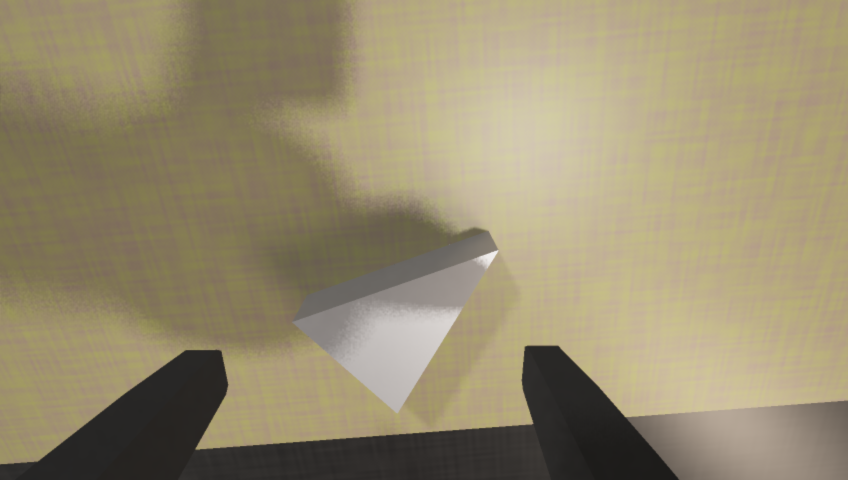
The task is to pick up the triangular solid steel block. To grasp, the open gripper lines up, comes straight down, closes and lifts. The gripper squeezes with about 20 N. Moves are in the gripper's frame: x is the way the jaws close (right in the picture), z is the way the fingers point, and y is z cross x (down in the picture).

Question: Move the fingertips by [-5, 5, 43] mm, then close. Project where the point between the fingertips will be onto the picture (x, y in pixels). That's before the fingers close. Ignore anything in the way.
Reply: [374, 292]

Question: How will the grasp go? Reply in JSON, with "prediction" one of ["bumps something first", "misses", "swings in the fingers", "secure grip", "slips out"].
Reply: {"prediction": "secure grip"}
